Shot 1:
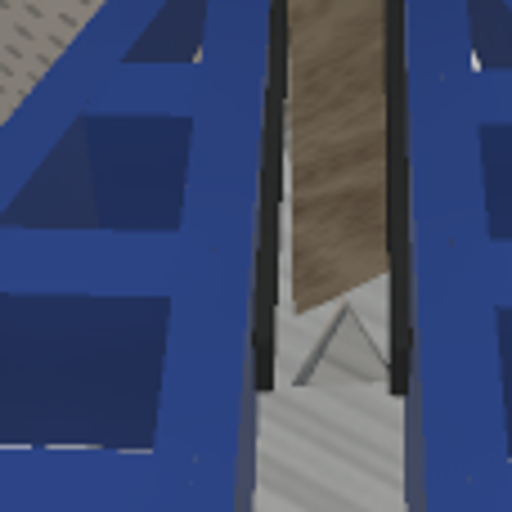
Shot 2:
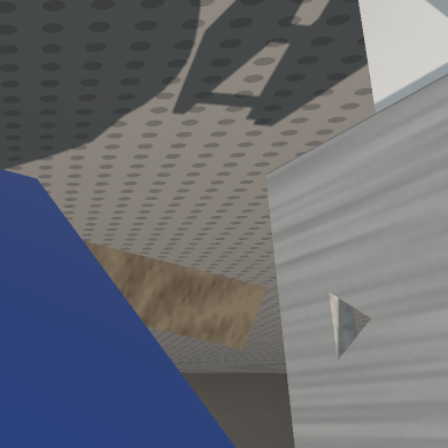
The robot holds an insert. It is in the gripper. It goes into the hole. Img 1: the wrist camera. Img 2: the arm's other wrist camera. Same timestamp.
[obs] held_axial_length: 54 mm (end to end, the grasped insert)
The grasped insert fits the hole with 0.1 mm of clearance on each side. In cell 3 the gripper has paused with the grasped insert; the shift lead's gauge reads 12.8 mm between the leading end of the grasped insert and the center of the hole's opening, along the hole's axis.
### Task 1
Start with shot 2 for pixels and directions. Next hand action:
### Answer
Swing the insert's rear end 11 deg down in the image and 3 deg away from the camera, pivoting on its tip. Roll it 29 deg clockwise, as seen from its rear end. Move the insert 1.1 mm down in the image. Then slide it straight in.
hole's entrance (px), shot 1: (343, 353)
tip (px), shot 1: (327, 268)
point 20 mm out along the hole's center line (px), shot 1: (303, 234)
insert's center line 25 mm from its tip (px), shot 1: (329, 42)
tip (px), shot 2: (245, 310)
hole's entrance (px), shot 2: (345, 323)
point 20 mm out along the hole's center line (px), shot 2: (189, 317)
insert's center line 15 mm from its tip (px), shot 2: (129, 282)
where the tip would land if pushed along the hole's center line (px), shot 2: (344, 314)
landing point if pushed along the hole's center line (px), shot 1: (351, 341)

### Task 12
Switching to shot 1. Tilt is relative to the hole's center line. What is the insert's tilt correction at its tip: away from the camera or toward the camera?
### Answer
The tip needs 4° away from the camera.
